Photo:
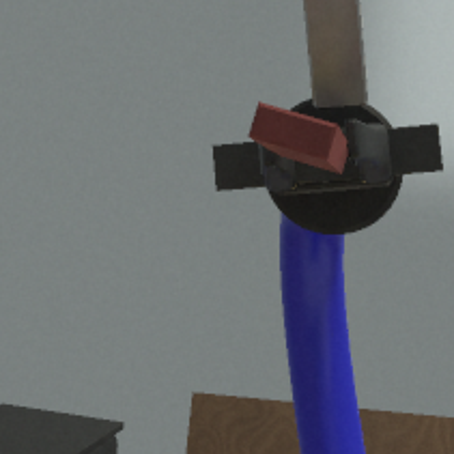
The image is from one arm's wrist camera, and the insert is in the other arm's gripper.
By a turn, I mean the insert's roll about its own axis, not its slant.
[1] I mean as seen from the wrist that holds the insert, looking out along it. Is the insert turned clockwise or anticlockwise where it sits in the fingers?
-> anticlockwise
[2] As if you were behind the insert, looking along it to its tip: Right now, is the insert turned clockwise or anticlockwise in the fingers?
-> anticlockwise
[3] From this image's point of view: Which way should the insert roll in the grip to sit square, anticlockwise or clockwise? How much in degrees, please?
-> 22° anticlockwise
